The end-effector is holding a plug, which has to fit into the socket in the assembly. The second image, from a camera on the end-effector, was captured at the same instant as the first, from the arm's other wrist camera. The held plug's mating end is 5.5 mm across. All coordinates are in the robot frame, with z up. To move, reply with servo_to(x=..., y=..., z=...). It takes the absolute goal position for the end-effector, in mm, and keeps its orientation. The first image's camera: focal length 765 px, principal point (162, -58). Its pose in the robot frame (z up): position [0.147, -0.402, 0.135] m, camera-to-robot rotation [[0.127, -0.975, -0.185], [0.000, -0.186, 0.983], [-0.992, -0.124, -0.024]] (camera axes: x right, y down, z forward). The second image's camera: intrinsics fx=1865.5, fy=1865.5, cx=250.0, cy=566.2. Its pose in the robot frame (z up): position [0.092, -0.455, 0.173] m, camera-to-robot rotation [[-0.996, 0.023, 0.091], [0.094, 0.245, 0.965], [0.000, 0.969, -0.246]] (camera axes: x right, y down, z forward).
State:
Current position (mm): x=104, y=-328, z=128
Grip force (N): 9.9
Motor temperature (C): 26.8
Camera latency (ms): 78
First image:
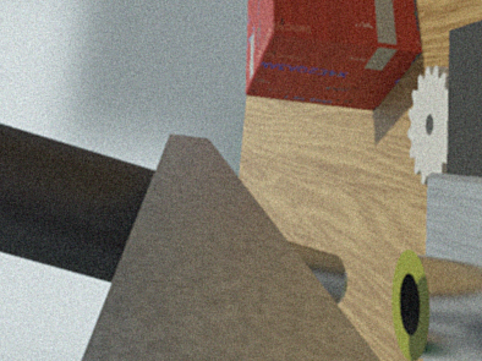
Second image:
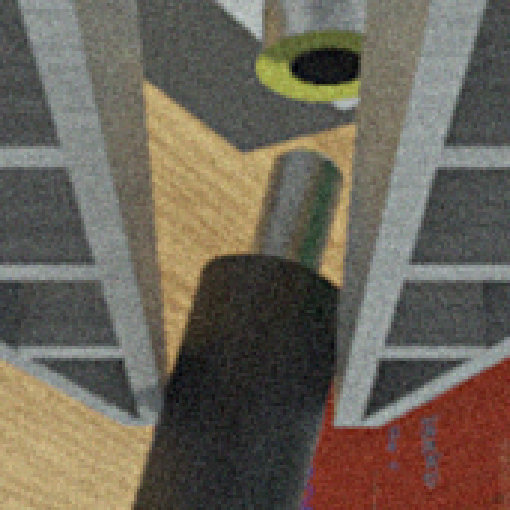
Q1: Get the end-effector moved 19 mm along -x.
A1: servo_to(x=85, y=-328, z=128)

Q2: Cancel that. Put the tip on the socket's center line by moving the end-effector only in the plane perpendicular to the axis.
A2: servo_to(x=103, y=-328, z=128)
